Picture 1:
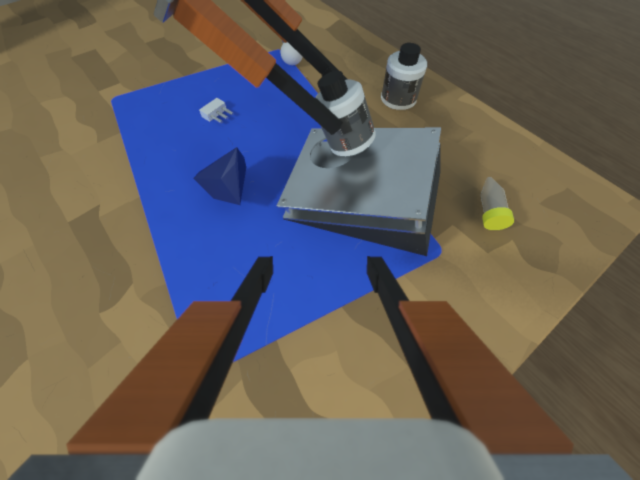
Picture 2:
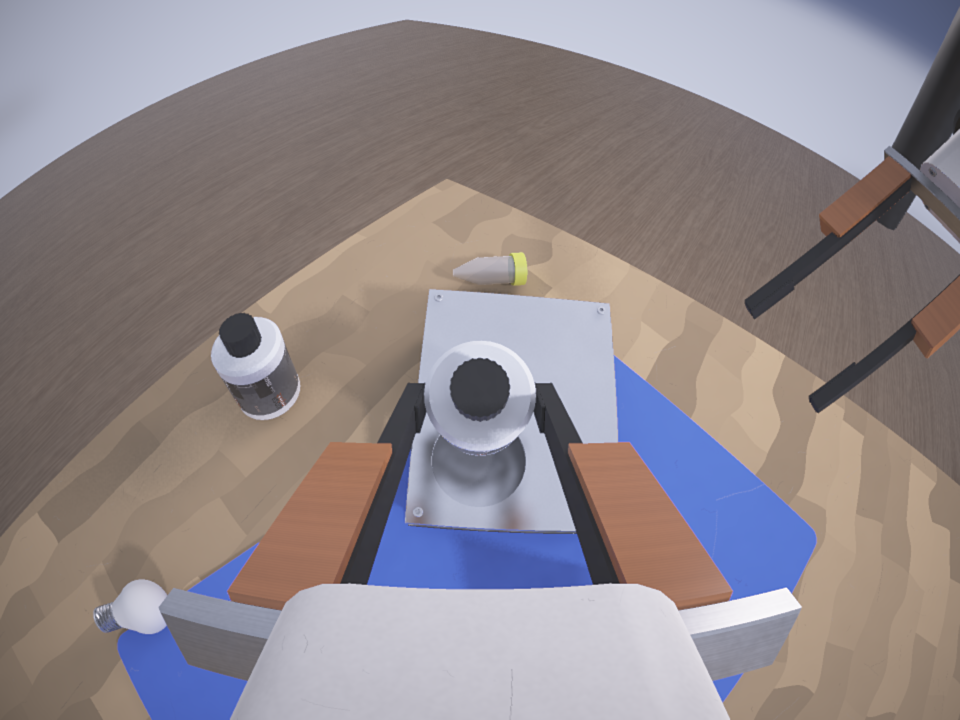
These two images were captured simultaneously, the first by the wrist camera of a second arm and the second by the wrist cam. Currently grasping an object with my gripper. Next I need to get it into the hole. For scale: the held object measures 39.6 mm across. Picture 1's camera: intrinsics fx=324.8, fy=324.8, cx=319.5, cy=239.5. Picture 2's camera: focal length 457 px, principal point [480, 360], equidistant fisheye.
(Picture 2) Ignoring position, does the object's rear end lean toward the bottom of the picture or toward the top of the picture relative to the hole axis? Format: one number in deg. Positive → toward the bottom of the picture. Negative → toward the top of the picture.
9.0
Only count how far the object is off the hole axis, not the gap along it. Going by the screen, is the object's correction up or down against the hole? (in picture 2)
The correction is down on the screen.
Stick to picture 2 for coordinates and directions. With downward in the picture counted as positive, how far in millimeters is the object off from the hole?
-20.2 mm
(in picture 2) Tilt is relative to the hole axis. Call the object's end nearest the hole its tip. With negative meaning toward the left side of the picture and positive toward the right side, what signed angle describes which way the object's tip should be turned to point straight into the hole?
-2.8°
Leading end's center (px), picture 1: [353, 141]
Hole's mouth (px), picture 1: [333, 150]
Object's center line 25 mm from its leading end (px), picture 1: [343, 116]
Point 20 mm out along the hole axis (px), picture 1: [328, 132]
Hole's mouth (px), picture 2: [479, 460]
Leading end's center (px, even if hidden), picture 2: [480, 411]
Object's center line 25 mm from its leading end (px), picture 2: [480, 402]
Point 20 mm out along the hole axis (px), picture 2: [481, 450]
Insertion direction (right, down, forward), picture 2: [-0.05, 0.40, 0.92]
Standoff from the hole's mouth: 0.95 cm
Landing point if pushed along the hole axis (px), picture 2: [479, 417]
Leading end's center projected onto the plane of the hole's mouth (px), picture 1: [355, 150]
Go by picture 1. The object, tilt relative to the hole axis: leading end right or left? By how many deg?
Right, 7.4°
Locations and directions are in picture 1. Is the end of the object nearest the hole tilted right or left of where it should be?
right
